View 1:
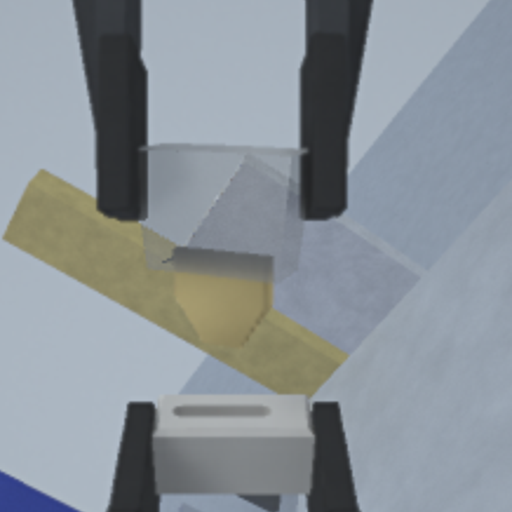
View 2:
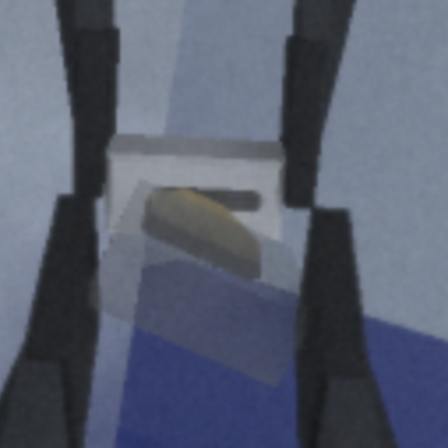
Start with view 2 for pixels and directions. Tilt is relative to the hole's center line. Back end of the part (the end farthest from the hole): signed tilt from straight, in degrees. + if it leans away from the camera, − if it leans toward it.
7°
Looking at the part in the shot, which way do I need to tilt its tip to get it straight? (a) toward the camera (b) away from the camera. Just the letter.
b
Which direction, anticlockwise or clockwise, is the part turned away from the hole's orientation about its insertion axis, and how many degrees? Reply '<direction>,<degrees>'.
clockwise,24
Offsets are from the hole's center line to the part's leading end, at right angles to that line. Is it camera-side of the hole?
Yes.
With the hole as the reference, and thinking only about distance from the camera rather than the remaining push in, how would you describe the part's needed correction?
Further from the camera
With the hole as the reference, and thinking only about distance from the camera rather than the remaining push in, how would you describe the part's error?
Closer to the camera than the target
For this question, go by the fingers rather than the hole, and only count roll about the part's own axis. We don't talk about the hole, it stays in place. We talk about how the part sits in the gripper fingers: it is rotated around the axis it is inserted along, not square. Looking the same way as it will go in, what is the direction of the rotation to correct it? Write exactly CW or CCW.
CCW
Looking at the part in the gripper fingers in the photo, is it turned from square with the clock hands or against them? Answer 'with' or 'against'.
with
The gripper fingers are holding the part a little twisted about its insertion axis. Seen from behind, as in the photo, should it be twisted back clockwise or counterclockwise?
Counterclockwise
